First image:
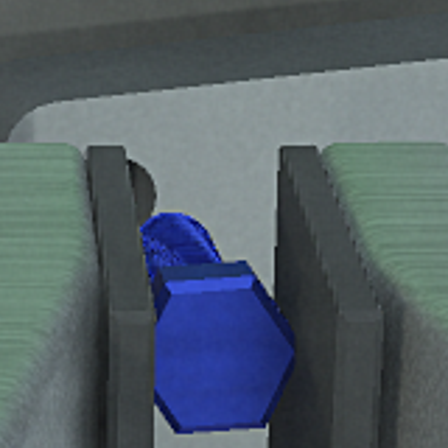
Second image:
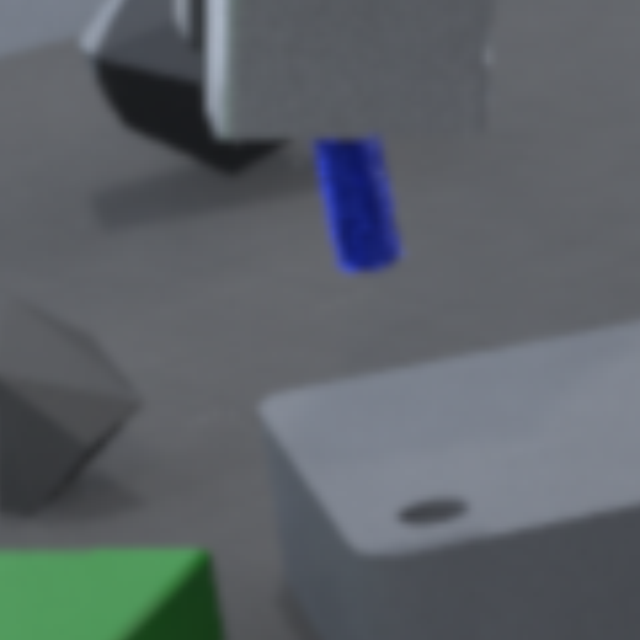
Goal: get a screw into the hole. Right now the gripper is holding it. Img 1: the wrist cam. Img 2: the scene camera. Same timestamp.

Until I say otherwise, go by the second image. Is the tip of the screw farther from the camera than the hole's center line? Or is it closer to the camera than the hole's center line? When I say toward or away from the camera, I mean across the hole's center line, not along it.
closer
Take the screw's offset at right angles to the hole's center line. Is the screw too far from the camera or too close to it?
Too close to the camera, by 2.0 mm.
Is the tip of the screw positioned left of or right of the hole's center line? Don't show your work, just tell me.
left
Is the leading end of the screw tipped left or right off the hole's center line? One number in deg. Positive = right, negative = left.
+2
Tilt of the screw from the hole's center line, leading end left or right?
right
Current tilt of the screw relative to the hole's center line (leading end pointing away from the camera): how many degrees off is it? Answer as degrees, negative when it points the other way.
+9
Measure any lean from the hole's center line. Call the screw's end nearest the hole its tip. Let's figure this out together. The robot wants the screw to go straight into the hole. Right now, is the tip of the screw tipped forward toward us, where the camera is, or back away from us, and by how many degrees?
Back away from us, 9 degrees.
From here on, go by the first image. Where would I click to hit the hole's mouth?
[116, 197]
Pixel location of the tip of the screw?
[171, 250]
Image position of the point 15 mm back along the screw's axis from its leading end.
[192, 300]
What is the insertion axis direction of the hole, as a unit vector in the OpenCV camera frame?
[-0.15, -0.13, 0.98]
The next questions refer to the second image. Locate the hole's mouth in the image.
[433, 511]
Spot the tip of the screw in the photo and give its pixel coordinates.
[369, 259]
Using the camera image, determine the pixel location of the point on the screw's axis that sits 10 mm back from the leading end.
[350, 157]
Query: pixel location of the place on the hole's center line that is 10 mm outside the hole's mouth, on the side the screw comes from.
[418, 409]
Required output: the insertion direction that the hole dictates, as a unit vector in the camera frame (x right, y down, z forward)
[0.10, 0.94, 0.32]
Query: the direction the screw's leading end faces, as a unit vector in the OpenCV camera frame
[0.11, 0.87, 0.47]
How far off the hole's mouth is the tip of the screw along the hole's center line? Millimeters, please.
25.1 mm
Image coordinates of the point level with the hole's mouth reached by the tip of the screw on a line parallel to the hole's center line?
[409, 522]
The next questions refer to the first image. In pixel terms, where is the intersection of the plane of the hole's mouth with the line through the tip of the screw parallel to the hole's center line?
[96, 168]
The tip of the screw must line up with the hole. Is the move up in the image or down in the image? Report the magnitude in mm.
2.5 mm down
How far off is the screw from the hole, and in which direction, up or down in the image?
2.5 mm up
